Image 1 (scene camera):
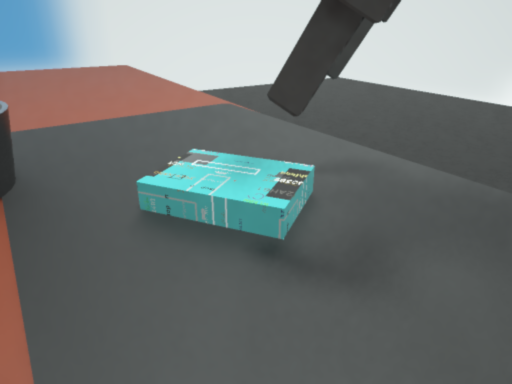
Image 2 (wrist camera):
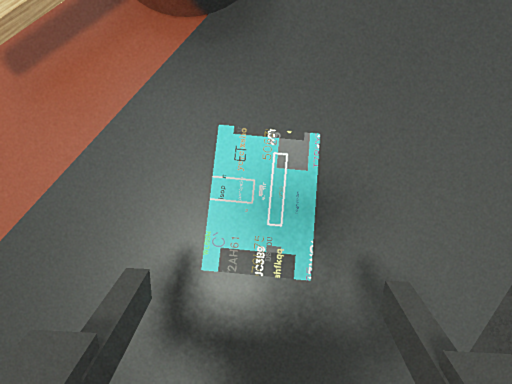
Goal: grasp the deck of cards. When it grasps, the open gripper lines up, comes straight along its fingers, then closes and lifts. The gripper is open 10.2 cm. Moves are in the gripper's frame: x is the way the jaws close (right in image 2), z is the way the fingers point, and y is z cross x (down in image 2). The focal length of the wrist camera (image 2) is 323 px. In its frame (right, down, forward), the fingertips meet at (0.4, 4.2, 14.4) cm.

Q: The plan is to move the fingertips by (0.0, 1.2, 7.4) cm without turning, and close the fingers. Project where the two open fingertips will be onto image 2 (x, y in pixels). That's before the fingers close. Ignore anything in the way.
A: (189, 230) and (341, 237)

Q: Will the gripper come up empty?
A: No

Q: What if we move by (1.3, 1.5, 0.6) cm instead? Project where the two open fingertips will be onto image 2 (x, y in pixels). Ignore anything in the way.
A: (184, 302) and (397, 313)

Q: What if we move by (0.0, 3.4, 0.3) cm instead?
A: (158, 335) and (366, 346)

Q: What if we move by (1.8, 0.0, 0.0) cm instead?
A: (193, 283) and (422, 295)

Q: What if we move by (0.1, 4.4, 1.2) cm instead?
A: (166, 338) and (360, 348)

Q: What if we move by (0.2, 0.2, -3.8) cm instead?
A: (120, 355) and (422, 370)

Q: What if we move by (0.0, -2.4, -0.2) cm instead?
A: (146, 236) and (392, 248)
